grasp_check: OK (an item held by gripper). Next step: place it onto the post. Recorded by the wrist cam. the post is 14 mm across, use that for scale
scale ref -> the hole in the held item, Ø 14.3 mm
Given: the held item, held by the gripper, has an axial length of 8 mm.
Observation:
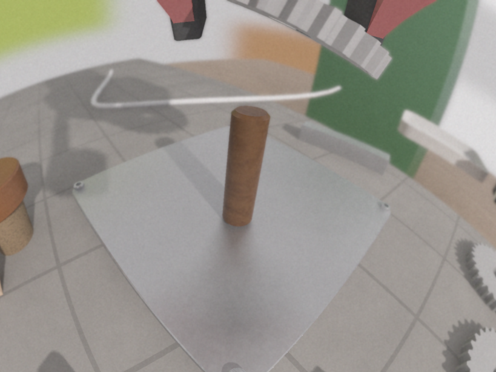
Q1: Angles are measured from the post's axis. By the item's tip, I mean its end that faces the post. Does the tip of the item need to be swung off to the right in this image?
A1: Yes.
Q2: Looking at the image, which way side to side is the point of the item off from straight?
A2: Left
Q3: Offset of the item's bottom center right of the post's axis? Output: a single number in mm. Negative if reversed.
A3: 8.0
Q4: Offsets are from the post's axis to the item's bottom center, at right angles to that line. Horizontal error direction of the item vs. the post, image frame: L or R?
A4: R
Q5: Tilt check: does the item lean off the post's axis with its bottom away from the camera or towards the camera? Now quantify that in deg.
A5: away, 1°
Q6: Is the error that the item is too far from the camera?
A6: No
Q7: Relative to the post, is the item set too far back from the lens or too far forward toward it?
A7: Too far forward toward the lens, 4.4 mm.
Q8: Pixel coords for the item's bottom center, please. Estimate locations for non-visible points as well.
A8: (289, 26)
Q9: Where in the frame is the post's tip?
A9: (251, 110)
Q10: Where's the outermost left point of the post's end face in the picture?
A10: (235, 108)
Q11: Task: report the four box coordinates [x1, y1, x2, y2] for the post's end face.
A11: [235, 105, 267, 116]
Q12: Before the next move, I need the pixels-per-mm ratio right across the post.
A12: 2.9
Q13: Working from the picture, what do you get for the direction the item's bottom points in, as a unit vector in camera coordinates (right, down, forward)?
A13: [-0.39, 0.60, 0.70]
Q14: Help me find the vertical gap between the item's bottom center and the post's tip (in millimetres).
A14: 31.6 mm
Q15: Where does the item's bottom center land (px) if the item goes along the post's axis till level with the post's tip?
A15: (274, 118)
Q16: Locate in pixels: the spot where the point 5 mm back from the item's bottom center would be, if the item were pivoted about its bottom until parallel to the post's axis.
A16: (292, 11)
